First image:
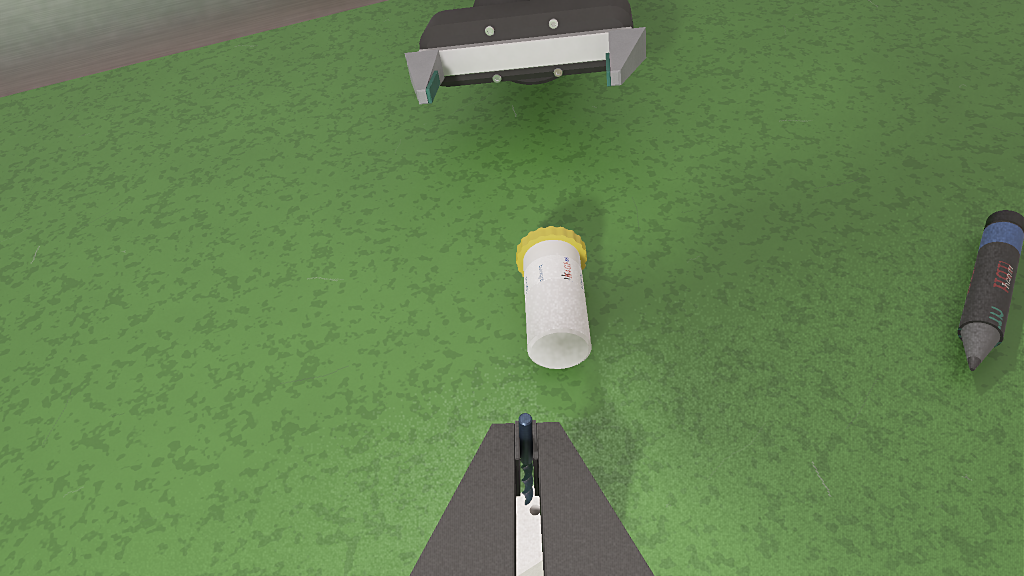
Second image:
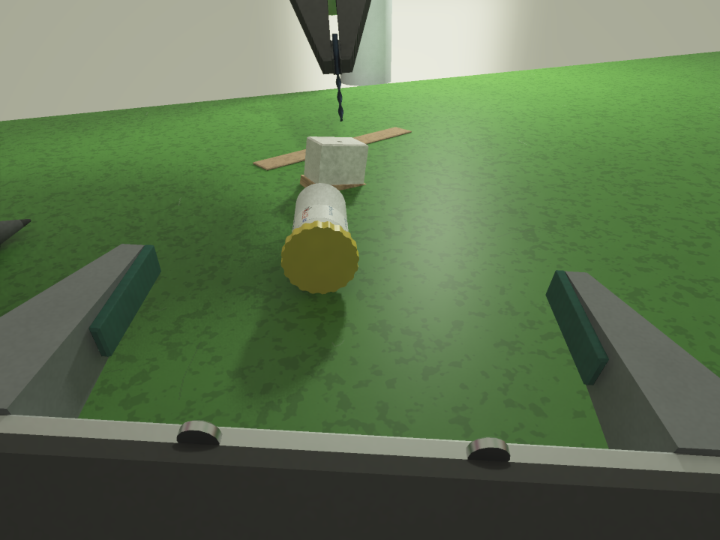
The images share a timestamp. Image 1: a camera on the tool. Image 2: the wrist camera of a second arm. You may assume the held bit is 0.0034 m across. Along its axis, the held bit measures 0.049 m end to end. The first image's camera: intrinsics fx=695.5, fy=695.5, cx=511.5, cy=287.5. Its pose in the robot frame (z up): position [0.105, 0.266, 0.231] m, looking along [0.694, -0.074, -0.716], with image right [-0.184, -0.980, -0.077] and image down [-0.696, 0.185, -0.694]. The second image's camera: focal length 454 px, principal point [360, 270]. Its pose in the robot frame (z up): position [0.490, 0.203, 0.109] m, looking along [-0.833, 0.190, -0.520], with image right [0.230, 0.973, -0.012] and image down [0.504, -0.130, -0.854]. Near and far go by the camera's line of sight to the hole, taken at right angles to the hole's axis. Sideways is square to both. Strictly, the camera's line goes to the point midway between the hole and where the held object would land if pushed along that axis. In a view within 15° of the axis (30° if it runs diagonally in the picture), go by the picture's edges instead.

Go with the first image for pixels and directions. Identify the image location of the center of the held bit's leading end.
[527, 500]
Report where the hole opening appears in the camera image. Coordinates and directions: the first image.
[535, 509]
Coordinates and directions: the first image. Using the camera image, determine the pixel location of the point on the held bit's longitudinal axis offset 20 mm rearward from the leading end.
[526, 470]
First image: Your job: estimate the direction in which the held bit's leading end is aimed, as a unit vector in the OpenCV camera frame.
[0.03, 0.64, 0.77]
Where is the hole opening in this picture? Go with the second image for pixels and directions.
[339, 141]
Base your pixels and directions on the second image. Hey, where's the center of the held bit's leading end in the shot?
[341, 121]
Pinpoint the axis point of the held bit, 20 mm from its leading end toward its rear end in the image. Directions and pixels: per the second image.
[338, 86]
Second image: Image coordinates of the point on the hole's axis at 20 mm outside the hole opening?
[343, 108]
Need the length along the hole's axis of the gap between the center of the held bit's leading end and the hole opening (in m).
0.012
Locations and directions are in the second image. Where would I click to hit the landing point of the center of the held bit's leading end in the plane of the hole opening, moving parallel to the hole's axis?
[339, 140]
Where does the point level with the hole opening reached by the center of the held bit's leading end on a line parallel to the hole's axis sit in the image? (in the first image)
[536, 516]
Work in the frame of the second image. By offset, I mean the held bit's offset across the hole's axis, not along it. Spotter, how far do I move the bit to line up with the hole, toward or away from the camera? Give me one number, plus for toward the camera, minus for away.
+2 mm
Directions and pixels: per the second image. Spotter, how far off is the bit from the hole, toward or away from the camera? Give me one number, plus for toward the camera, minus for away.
-2 mm
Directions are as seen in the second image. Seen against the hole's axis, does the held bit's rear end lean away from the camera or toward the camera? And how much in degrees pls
0.4° toward
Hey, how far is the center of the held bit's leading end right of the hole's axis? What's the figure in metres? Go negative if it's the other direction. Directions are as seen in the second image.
0.000
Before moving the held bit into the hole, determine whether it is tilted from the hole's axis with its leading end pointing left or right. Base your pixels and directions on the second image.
Right
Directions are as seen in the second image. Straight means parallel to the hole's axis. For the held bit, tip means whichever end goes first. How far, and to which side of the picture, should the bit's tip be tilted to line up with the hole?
10.9° to the left
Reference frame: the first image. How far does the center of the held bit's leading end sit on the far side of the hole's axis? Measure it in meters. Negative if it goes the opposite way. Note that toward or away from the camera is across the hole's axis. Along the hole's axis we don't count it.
-0.002
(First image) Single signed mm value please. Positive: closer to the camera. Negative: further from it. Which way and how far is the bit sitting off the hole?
2
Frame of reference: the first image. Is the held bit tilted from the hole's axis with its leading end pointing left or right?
Left
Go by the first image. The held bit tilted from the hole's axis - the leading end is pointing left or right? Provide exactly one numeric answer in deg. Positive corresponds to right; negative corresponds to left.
-10.0
